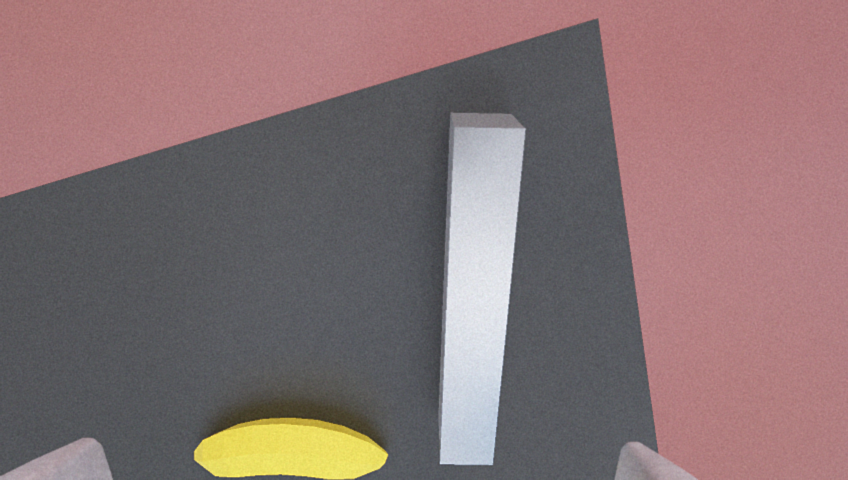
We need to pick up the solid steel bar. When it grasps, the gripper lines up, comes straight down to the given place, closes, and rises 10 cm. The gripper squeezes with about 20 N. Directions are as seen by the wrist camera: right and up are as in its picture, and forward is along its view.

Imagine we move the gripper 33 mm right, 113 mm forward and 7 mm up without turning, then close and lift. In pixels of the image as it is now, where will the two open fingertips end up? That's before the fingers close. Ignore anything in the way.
(367, 322) and (591, 324)

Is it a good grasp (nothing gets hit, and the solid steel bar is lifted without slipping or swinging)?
No.

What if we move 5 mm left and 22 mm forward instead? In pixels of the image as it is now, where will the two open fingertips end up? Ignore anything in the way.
(148, 421) and (554, 424)
